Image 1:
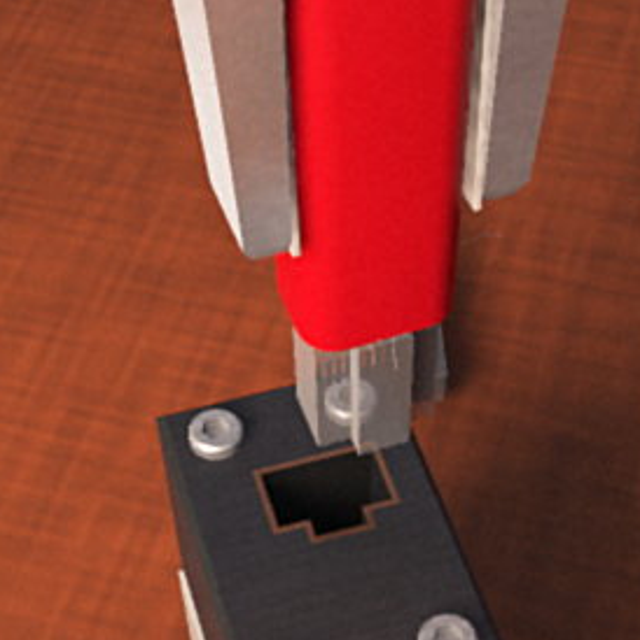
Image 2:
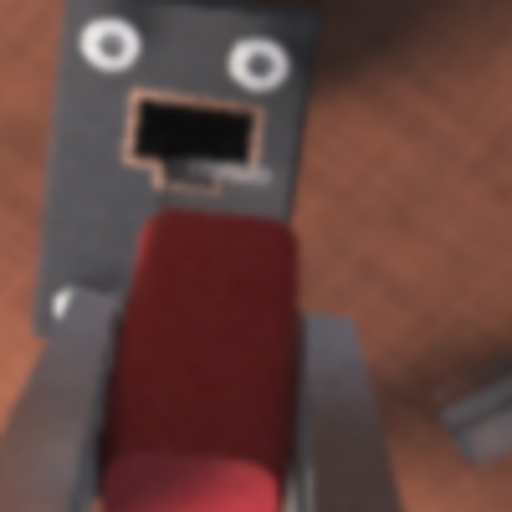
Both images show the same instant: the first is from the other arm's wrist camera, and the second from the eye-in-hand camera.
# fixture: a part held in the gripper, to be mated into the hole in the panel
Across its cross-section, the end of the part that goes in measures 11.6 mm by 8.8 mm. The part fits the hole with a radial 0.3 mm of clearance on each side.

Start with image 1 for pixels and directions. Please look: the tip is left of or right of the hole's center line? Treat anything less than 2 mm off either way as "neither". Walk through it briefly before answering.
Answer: Tip at [364, 407], hole at [325, 486]
Gap along the axis ≈ 11.6 mm
Pushed straight in, it lands at [363, 479]
Its miss has a component of 38.0 px right
Scale that way ≈ 9.68 px/mm
Offset = 38.0 / 9.68 = 3.9 mm
So: Right

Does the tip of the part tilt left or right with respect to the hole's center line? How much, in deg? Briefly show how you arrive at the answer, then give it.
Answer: Tip at [364, 407]
30 mm back along its center line: [365, 160]
If it were straight, that would be at [369, 159]
The difference has a component of 3.7 px left
At about 12.77 px/mm, that's 3.7 / 12.77 = 0.3 mm
Its tail end leans asin(0.3 / 30) = 1° that way, so its tip points right
So: Right, 1°

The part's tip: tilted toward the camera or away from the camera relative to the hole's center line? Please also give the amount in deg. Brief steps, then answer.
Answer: Tip at [364, 407]
30 mm back along its center line: [365, 160]
If it were straight, that would be at [369, 159]
The difference has a component of 0.9 px toward the camera
At about 8.79 px/mm, that's 0.9 / 8.79 = 0.1 mm
Its tail end leans asin(0.1 / 30) = 0° that way
So: 0°
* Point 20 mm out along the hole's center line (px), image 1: [322, 355]
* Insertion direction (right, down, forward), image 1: [0.03, 0.50, 0.87]
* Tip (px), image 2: [227, 192]
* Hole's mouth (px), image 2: [193, 135]
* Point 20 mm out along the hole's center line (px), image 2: [180, 224]
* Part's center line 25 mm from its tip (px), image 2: [211, 320]
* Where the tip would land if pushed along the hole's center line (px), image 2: [232, 143]

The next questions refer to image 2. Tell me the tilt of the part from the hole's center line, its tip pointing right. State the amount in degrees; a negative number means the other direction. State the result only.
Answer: 1
